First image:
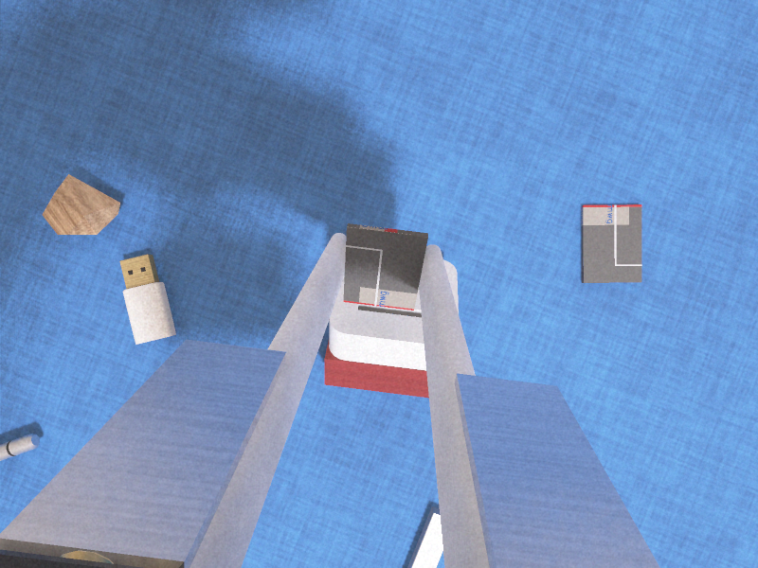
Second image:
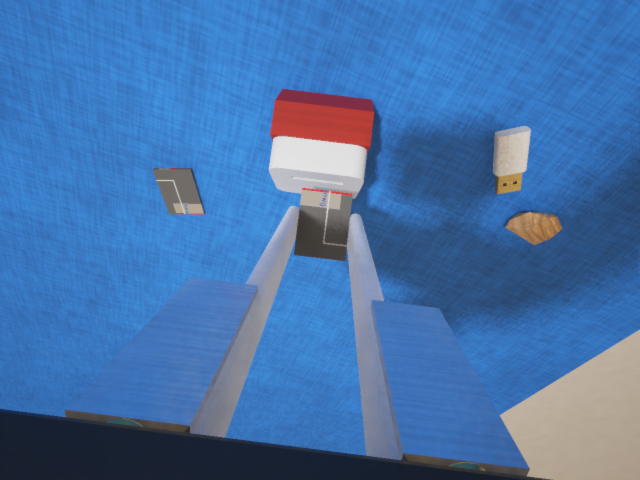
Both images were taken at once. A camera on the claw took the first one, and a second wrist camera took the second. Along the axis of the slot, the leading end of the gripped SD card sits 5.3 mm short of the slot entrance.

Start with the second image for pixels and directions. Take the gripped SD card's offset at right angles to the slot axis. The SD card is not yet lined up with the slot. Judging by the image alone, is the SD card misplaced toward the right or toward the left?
Toward the right

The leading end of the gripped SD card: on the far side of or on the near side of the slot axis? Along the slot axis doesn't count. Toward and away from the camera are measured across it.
Near side

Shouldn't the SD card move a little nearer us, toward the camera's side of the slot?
No

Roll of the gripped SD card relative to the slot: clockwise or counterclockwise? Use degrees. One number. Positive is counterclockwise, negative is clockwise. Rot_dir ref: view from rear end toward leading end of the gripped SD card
0.0
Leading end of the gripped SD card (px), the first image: (378, 304)
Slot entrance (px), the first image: (393, 310)
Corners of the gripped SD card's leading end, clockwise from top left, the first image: (344, 297), (414, 306), (413, 311), (343, 302)
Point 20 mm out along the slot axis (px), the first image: (400, 269)
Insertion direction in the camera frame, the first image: [-0.08, 0.71, 0.70]
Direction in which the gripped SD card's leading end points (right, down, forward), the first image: [-0.08, 0.71, 0.70]
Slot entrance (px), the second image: (317, 180)
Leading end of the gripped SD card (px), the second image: (327, 191)
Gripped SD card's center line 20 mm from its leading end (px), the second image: (322, 232)
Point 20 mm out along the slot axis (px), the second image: (312, 221)
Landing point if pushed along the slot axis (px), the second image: (328, 180)
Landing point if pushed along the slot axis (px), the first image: (377, 314)
